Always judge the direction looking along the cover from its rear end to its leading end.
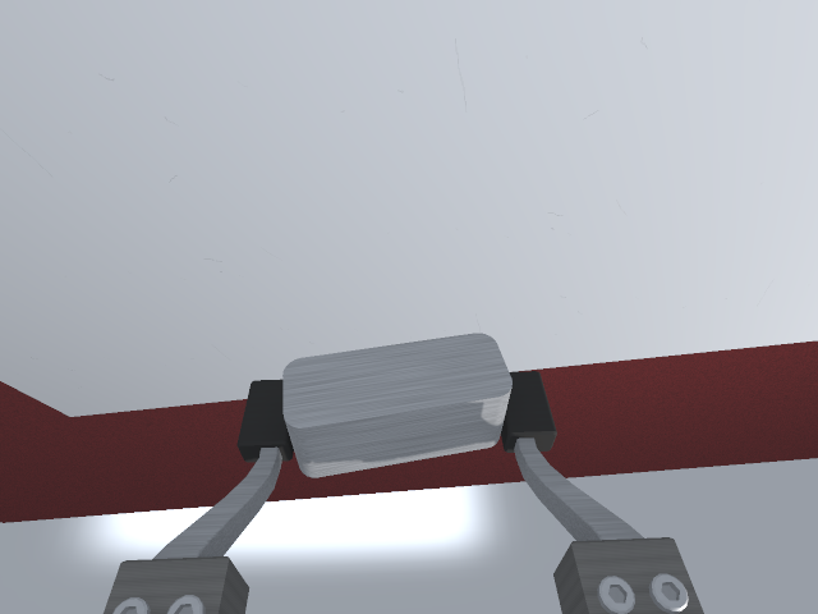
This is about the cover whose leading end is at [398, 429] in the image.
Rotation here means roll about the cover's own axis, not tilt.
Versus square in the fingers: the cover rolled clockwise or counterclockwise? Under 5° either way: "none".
counterclockwise
